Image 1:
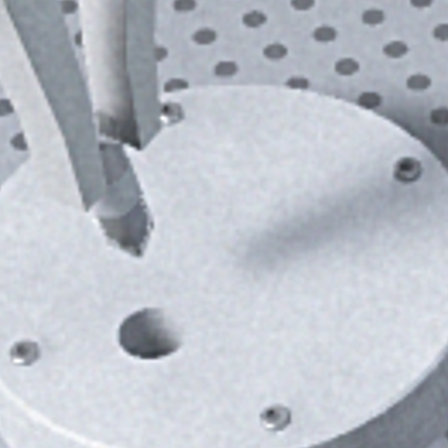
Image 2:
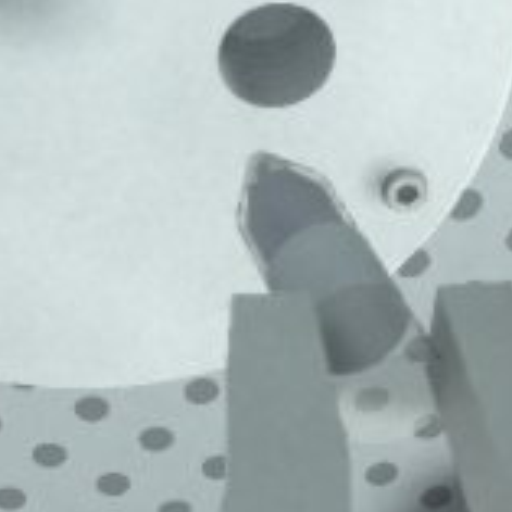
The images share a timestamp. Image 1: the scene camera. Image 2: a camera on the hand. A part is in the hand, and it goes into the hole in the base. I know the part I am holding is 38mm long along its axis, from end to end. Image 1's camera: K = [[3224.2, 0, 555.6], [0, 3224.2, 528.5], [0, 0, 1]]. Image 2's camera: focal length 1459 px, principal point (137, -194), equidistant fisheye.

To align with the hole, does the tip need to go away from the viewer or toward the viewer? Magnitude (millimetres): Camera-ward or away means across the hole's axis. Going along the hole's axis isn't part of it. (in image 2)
Toward, 2.3 mm

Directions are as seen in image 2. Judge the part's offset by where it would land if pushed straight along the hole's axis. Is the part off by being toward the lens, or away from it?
Away from the lens, 2.3 mm.

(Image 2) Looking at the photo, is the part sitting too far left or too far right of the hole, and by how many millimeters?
Too far left, 4.5 mm

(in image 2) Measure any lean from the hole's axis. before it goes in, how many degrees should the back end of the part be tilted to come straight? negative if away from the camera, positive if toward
+3°

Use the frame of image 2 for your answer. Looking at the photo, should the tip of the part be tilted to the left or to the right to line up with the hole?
To the right.
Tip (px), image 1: (138, 253)
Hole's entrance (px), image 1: (152, 332)
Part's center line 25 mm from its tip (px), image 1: (105, 176)
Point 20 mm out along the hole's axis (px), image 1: (139, 260)
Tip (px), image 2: (258, 161)
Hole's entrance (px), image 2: (276, 56)
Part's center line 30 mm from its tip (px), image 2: (359, 339)
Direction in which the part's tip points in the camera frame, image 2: [-0.22, -0.31, 0.92]
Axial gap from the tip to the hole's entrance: 16.8 mm
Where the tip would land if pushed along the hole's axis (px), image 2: (241, 83)
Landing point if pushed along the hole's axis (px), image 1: (149, 313)

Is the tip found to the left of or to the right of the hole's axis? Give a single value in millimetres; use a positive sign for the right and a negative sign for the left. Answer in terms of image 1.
0.0

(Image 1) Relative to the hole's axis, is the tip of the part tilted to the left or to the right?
Right

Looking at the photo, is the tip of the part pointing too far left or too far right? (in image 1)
It's pointing too far right.
